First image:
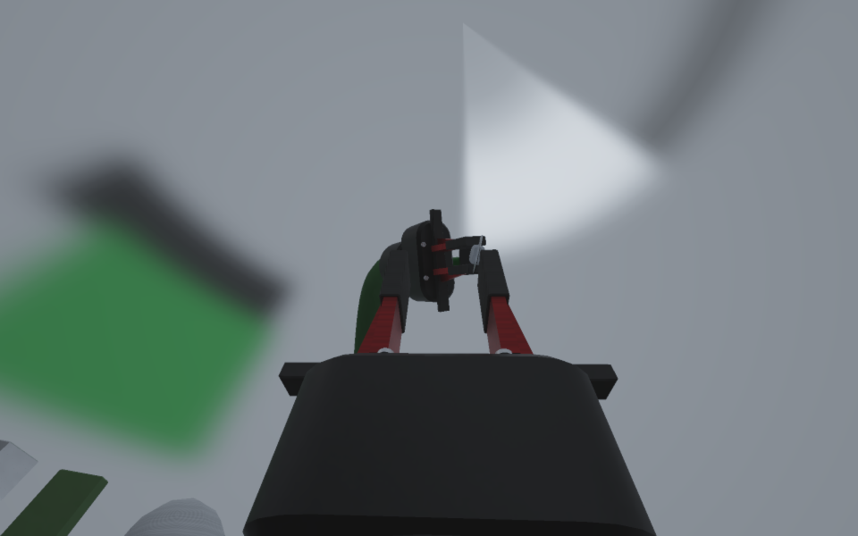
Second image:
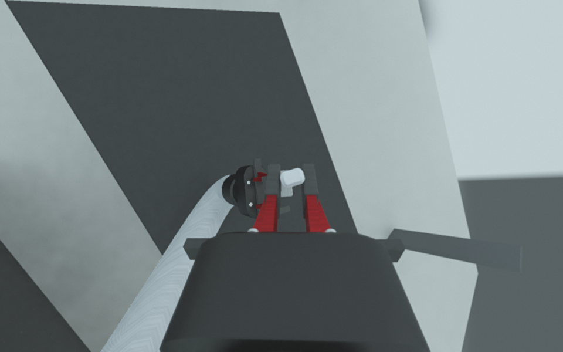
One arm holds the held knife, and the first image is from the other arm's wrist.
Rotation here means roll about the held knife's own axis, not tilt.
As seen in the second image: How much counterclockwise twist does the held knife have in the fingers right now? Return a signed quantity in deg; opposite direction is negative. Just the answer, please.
16.8
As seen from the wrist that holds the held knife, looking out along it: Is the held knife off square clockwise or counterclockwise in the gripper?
Counterclockwise
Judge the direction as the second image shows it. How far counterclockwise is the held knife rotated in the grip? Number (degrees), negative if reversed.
16.8
